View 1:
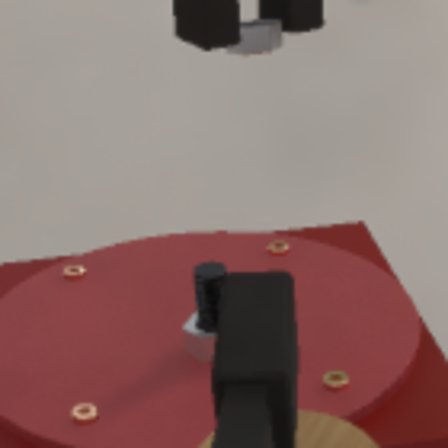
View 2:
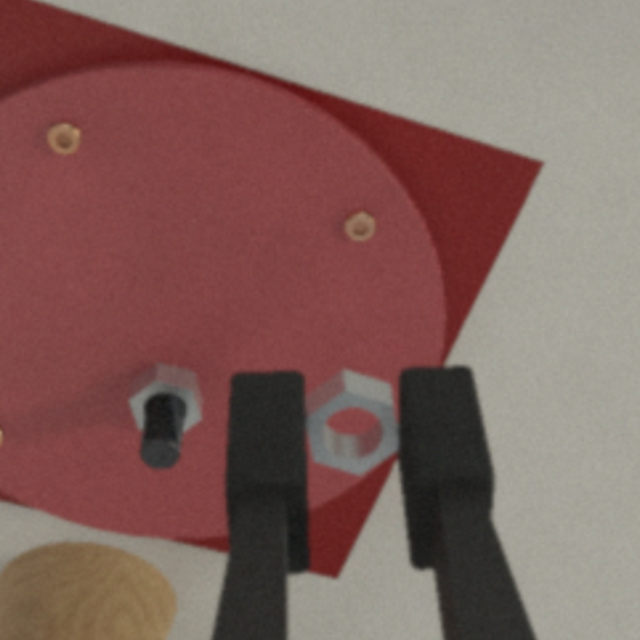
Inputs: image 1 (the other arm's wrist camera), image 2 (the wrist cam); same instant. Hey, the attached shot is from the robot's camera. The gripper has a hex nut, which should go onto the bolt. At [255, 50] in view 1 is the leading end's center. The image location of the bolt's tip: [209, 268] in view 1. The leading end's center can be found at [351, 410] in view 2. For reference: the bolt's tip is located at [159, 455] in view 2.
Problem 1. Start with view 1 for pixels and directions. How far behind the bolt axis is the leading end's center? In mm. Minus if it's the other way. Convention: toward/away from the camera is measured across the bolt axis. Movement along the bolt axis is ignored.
36.9
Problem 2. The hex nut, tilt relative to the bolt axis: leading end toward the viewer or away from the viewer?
Toward
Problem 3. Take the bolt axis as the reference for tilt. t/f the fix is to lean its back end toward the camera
true
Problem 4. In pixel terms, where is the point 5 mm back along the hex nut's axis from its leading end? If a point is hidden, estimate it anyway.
[252, 24]
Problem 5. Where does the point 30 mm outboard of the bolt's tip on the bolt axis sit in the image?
[198, 100]
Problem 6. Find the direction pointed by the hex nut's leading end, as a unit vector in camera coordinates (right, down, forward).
[0.08, 0.93, 0.36]
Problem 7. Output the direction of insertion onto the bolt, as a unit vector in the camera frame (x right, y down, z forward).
[0.01, 0.89, 0.45]
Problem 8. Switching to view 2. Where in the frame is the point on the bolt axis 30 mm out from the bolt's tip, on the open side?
[141, 608]
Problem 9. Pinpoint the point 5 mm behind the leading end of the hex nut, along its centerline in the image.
[352, 433]
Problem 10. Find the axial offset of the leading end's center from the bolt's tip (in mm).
27.4
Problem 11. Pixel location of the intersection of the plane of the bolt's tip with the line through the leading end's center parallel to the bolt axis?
[341, 283]
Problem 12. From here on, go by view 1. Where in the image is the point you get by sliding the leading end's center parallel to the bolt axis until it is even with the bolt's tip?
[261, 183]
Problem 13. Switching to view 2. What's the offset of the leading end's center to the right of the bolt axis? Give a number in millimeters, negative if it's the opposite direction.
23.8
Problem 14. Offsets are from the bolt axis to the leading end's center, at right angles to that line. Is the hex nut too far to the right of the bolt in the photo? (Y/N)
Y
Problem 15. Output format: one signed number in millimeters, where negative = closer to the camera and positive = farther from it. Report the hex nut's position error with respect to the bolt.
-30.0
